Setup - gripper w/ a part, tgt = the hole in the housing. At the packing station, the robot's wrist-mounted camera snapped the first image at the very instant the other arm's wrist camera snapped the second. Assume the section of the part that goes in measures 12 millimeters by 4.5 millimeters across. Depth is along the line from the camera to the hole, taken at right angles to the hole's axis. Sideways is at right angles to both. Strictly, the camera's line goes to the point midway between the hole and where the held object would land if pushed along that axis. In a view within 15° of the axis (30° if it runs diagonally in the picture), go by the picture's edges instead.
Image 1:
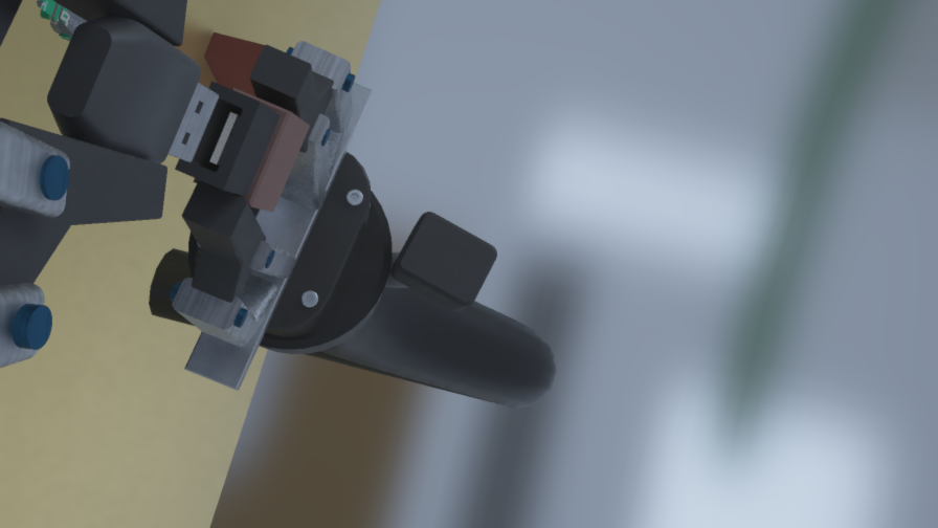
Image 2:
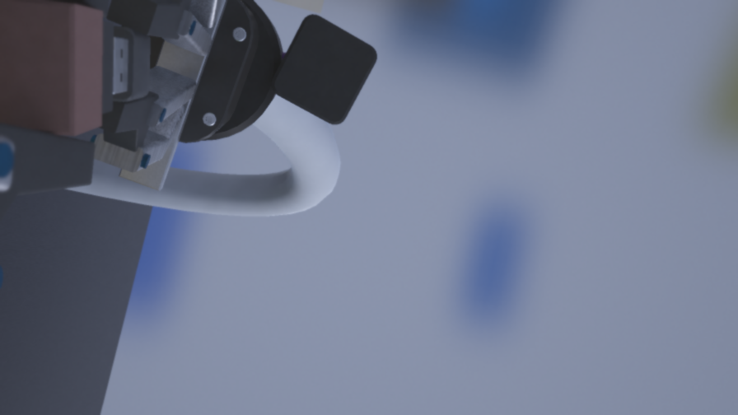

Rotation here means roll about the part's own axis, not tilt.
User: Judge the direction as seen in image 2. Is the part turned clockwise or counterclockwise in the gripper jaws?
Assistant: counterclockwise
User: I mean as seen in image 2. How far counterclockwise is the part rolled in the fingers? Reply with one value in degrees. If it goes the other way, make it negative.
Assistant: 16
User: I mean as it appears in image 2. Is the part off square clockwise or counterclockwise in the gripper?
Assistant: counterclockwise
